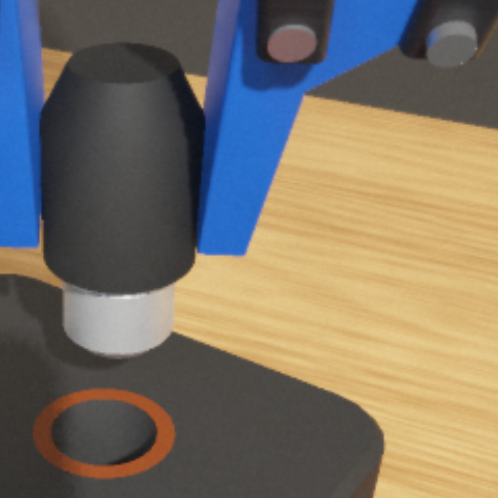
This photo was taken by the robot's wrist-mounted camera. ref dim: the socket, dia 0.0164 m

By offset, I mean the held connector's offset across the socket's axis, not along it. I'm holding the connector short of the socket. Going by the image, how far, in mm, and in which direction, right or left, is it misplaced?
1.9 mm, right

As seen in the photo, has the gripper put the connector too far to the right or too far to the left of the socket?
It has put it too far to the right.

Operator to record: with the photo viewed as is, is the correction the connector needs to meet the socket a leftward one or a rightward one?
Leftward

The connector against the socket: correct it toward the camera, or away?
toward the camera

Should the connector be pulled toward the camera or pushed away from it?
pulled

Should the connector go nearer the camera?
Yes
